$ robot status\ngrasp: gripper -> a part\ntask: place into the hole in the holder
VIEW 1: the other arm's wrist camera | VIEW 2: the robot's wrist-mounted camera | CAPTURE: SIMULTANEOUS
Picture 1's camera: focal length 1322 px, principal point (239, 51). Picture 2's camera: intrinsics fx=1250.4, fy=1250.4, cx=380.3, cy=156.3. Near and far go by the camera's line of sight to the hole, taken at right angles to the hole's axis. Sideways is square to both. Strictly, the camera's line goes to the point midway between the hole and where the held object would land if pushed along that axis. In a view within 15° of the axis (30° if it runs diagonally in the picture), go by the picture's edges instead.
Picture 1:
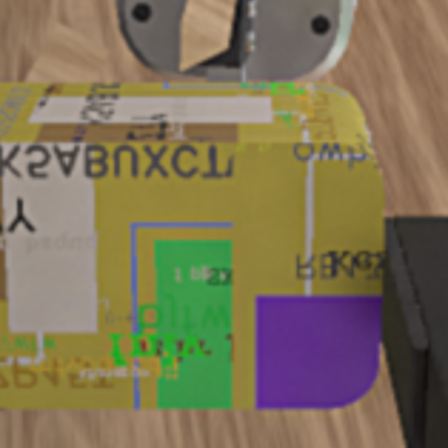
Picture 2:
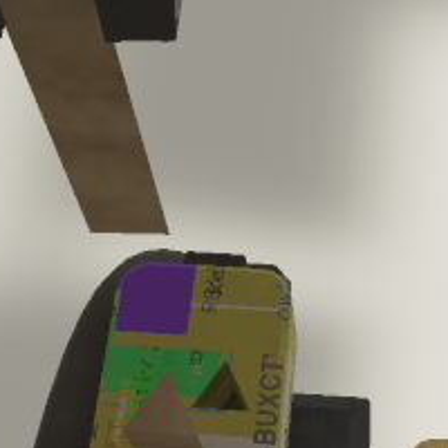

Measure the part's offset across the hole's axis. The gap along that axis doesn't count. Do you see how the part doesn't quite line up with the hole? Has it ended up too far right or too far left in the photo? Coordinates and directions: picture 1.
It's ended up too far right.
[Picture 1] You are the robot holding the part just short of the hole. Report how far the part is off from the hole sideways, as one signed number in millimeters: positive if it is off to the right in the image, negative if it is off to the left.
+1 mm
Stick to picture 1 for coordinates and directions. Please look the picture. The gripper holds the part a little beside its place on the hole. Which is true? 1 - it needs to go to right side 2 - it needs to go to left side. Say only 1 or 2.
2
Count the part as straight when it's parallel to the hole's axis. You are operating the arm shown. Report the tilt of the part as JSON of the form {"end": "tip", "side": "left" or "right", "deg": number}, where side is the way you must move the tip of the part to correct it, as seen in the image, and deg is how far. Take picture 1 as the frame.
{"end": "tip", "side": "right", "deg": 2}
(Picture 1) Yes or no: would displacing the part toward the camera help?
Yes
